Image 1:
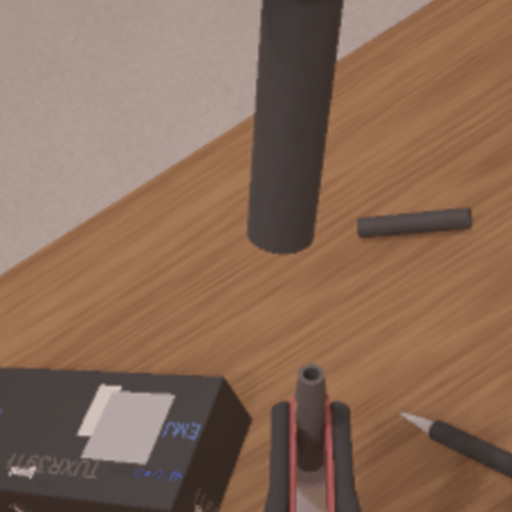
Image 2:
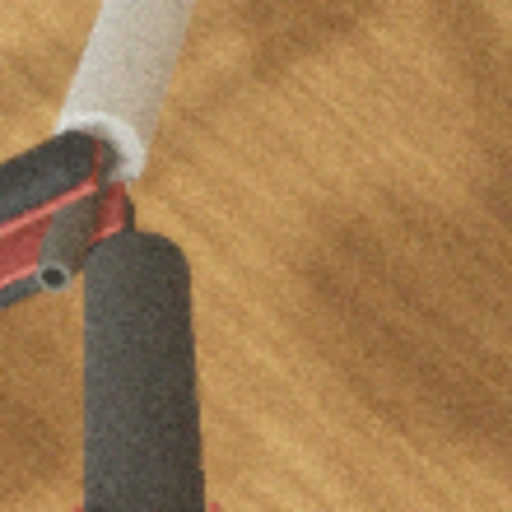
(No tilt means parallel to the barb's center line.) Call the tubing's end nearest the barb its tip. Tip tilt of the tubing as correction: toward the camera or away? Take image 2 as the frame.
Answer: As correction, the tip should be tilted 3° toward the camera.
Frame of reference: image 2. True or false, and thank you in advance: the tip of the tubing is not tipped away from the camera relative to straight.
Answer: False
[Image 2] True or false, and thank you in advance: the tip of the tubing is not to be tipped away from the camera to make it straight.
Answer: True
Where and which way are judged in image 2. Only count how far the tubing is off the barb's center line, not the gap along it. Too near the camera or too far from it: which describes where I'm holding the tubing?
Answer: Too near the camera.
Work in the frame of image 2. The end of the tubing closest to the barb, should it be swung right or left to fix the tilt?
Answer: It should be swung right.
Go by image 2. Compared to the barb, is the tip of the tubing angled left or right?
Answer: Left.
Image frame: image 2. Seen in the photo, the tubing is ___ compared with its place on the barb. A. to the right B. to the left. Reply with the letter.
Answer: A
